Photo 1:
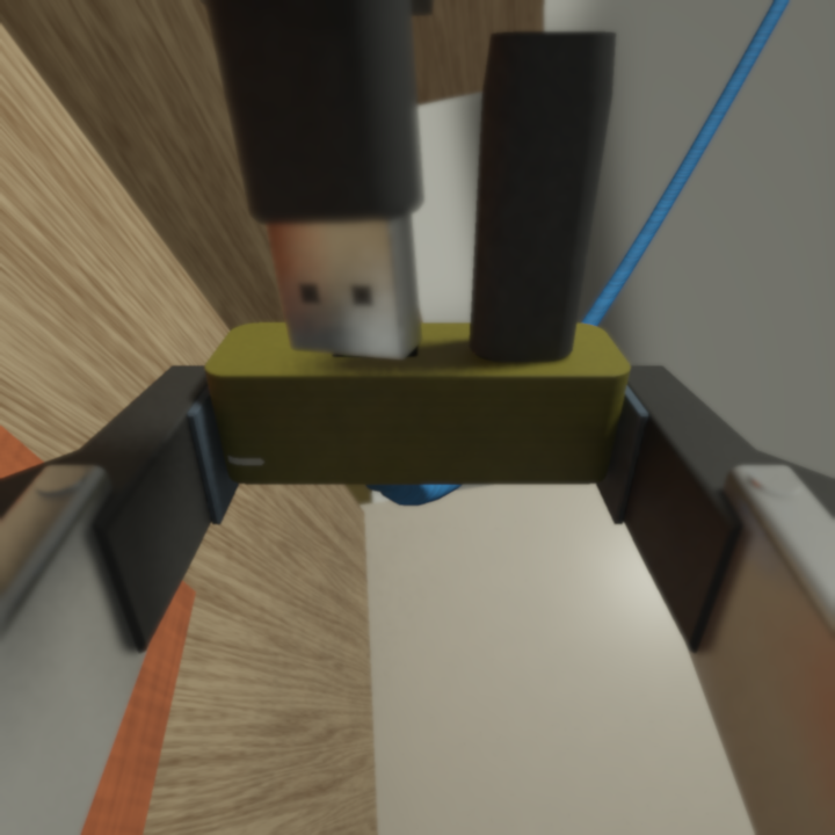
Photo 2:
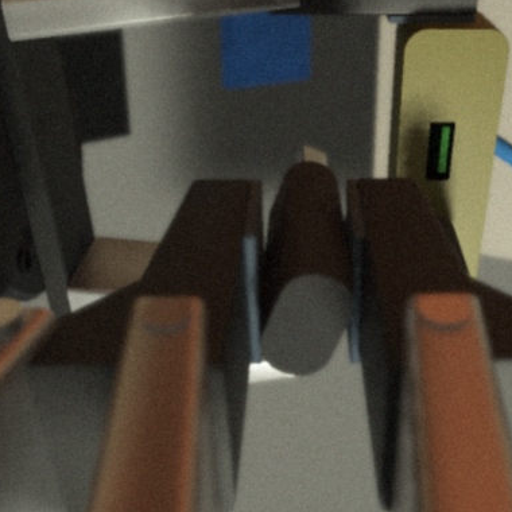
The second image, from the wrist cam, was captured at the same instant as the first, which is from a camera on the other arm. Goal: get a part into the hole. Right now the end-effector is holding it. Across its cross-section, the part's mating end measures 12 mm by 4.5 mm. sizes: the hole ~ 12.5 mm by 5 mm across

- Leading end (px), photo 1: (356, 346)
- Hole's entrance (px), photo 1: (375, 349)
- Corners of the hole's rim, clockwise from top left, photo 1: (335, 342), (417, 342), (417, 356), (331, 356)
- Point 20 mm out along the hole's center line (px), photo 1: (369, 208)
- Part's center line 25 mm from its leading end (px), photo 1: (311, 31)
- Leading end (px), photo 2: (302, 178)
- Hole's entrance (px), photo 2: (439, 151)
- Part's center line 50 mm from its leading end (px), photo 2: (306, 324)
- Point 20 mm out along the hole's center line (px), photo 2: (456, 195)
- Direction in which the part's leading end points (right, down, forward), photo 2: [-0.02, -0.43, 0.90]
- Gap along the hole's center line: 12.6 mm
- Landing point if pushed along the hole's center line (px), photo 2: (304, 152)
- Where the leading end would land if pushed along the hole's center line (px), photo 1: (362, 454)
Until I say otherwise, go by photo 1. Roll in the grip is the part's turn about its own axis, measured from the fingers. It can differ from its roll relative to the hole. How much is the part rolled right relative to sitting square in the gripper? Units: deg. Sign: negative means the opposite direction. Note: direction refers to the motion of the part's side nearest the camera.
-22
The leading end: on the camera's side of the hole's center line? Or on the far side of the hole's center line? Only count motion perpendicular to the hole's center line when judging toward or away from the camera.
Camera's side
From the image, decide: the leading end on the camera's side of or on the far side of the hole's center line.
Camera's side
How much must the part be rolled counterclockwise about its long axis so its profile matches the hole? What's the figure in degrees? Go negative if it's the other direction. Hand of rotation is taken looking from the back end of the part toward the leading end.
22
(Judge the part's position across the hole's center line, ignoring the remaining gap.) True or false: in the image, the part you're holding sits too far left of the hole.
True
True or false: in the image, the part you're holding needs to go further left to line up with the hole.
False
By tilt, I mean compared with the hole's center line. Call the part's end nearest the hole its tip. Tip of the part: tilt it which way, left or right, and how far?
4° to the left
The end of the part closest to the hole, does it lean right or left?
It leans right.
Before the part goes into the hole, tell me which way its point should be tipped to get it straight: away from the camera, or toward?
Away
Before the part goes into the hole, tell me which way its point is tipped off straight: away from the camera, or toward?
Toward
